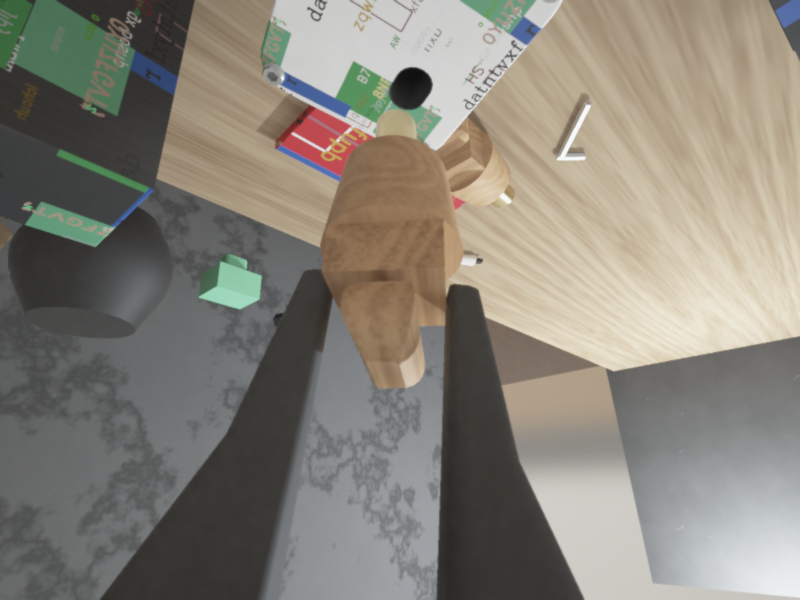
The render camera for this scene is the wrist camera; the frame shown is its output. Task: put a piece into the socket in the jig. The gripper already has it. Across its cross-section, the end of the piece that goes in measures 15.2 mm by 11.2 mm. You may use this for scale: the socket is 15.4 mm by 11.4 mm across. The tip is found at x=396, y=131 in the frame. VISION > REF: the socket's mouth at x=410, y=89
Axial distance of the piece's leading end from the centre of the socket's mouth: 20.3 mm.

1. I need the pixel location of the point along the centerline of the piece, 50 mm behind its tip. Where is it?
x=391, y=275
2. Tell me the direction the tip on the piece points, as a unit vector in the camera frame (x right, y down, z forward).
[0.02, -0.86, 0.50]
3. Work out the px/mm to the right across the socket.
3.2
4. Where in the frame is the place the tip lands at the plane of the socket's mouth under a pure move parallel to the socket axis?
x=405, y=85
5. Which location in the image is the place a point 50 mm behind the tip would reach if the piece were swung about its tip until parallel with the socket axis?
x=370, y=278
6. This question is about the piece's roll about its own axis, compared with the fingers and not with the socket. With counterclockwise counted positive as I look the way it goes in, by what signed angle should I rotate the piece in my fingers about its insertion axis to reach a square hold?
-10°
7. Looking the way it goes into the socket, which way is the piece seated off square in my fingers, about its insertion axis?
Counterclockwise
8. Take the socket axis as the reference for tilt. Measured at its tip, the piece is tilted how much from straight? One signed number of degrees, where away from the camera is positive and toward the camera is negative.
+3°
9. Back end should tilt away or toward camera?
away
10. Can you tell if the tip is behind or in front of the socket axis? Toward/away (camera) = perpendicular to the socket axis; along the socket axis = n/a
in front
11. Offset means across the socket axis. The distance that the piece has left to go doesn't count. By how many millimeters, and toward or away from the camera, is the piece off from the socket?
1.2 mm toward the camera.
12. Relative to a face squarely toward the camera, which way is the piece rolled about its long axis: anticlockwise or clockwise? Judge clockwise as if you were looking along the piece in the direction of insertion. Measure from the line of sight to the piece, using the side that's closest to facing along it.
anticlockwise
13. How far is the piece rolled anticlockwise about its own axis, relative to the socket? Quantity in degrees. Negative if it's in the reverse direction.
34
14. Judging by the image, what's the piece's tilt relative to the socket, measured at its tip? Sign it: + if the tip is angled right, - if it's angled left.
-5°
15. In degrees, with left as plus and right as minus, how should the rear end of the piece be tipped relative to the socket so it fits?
+5°
